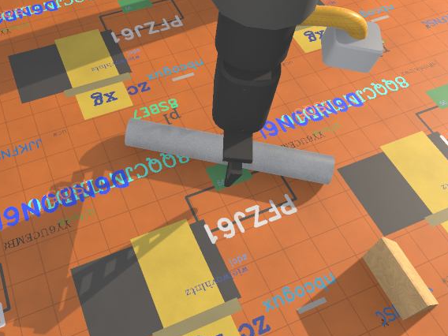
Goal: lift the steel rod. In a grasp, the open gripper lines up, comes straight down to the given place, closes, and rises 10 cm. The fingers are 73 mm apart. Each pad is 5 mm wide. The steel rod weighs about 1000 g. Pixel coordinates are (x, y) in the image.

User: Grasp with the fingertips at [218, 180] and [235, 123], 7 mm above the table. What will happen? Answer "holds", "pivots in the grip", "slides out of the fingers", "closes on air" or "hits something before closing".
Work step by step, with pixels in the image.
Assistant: Way in: clear.
The fingers overlap it by 22 mm from their tips.
Width at the pads: 29 mm
Once gripped, the pads press on it about 5° from head-on.
Weight: about 1000 g
Center of mass: [226, 150], 1 mm horizontally from the middle of where it's gripped
The pads can hold that.
Answer: holds
